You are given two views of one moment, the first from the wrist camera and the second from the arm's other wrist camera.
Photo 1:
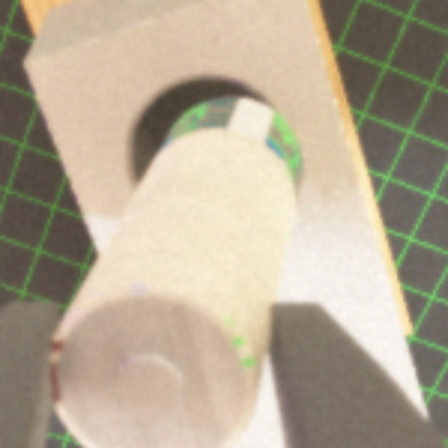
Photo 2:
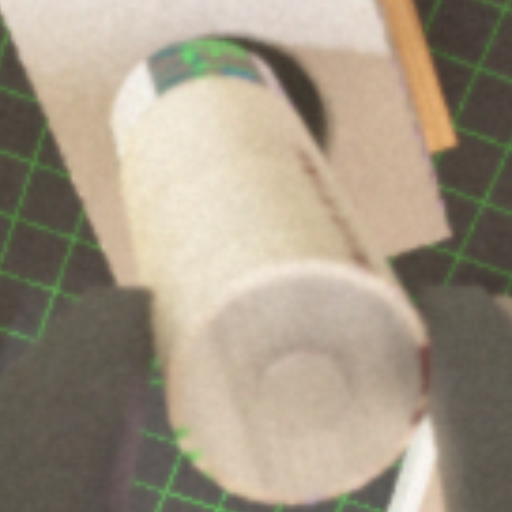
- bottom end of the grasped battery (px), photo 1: (232, 166)
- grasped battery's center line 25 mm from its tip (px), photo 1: (210, 225)
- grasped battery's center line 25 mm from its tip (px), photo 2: (228, 196)
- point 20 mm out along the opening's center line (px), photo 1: (211, 198)
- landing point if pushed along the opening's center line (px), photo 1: (231, 163)
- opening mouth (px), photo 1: (206, 155)
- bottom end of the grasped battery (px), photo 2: (200, 126)
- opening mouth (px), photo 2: (233, 132)
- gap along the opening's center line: 1.7 mm

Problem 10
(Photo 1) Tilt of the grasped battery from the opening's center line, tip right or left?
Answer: right

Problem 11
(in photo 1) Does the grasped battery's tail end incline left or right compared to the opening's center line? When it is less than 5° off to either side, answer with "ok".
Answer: left
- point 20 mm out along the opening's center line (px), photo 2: (227, 189)
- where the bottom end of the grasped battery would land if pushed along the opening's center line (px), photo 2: (201, 122)

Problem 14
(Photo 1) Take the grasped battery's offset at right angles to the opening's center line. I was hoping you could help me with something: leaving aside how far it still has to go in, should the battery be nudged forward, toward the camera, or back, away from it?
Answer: forward

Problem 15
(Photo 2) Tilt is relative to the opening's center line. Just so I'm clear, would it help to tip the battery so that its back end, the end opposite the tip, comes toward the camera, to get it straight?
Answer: No

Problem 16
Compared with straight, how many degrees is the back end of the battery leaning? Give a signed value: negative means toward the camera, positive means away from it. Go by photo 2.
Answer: -2°

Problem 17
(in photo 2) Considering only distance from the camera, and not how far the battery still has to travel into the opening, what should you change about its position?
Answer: Move it farther from the camera

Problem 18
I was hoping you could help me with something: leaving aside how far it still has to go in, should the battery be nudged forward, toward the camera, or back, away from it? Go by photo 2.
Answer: back

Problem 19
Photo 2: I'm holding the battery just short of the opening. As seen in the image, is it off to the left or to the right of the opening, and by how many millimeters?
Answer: To the left, 3.9 mm

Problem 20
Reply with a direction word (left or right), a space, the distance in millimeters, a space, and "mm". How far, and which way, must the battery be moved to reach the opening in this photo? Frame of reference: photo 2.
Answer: right 3.9 mm
